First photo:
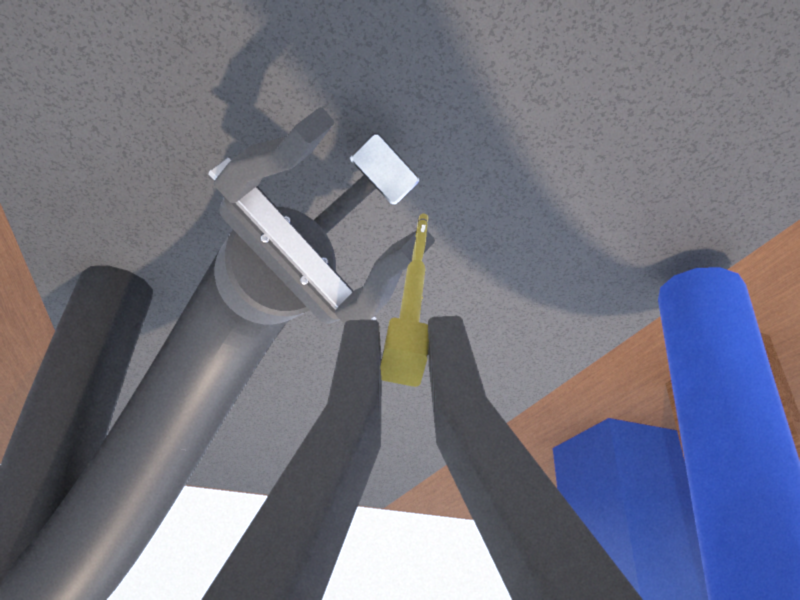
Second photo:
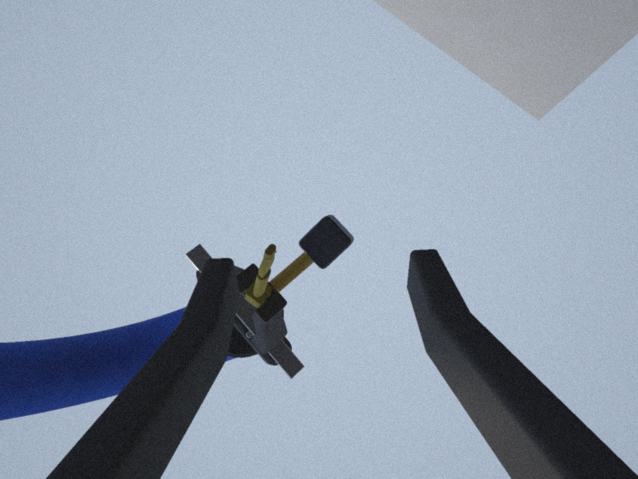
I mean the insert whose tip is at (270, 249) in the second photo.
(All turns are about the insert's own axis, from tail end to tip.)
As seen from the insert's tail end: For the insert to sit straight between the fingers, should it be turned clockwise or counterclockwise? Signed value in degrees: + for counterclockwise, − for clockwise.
12

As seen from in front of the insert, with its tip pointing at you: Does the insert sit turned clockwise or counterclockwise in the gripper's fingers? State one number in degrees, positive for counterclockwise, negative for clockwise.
12

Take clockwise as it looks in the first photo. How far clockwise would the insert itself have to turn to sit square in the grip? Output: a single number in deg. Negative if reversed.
-12
